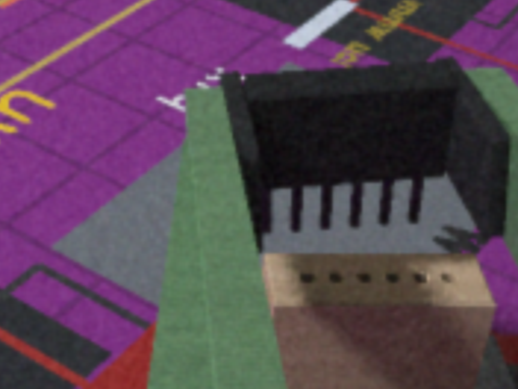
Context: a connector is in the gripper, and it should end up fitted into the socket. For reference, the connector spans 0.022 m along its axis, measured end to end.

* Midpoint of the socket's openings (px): (378, 277)
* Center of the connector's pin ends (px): (339, 225)
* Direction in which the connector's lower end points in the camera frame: [0.04, 0.77, 0.63]
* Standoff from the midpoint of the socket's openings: 7.3 mm
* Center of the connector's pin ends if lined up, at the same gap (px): (387, 230)
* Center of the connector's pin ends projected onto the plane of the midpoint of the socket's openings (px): (332, 271)
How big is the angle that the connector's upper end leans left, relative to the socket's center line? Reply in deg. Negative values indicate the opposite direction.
3.4
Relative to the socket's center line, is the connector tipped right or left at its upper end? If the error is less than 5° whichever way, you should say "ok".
ok
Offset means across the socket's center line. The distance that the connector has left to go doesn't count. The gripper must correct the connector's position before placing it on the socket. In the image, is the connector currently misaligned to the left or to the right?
To the left
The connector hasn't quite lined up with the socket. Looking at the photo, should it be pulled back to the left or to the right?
It should be pulled back to the right.
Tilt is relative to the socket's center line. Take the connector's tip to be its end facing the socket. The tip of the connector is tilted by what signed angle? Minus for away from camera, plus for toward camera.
-7.6°
